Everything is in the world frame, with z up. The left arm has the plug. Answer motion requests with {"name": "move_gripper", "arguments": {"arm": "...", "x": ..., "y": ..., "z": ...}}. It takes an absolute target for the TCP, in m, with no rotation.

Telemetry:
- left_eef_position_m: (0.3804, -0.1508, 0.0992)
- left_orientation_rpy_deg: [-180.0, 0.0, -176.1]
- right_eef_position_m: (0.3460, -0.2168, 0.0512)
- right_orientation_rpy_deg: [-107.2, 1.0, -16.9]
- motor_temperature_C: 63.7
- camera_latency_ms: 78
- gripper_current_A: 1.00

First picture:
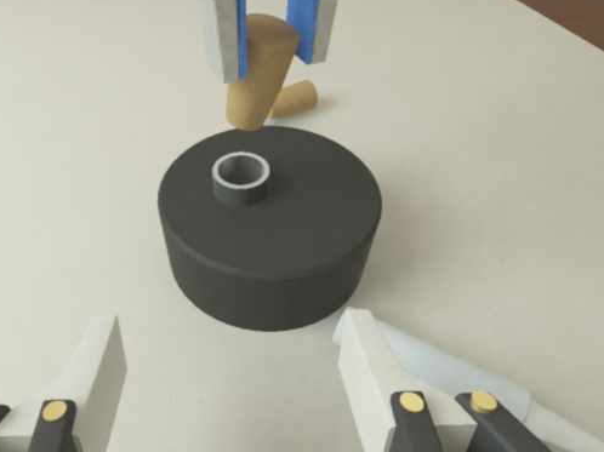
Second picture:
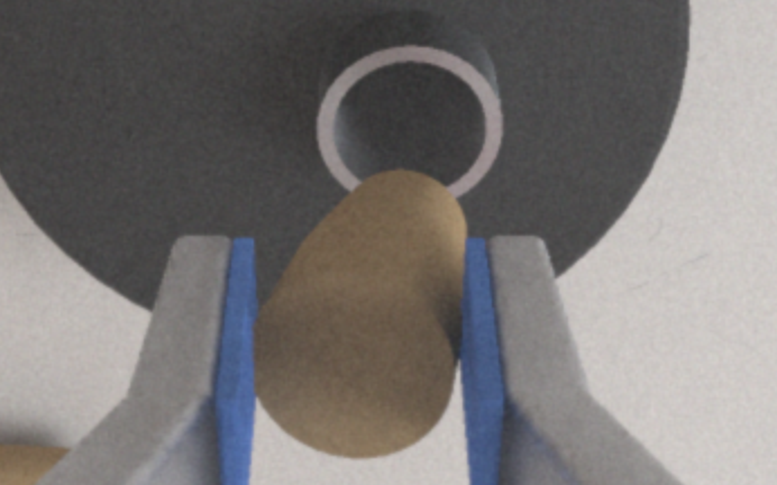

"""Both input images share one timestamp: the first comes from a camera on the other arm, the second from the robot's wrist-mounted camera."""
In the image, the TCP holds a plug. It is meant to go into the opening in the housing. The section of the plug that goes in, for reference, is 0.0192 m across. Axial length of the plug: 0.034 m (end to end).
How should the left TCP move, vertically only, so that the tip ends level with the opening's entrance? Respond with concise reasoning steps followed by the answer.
Now at (0.3804, -0.1508, 0.0992)
Move by (0.0000, 0.0000, -0.0254)
x: 0.3804 + 0.0000 = 0.3804
y: -0.1508 + 0.0000 = -0.1508
z: 0.0992 - 0.0254 = 0.0738
Answer: {"name": "move_gripper", "arguments": {"arm": "left", "x": 0.3804, "y": -0.1508, "z": 0.0738}}
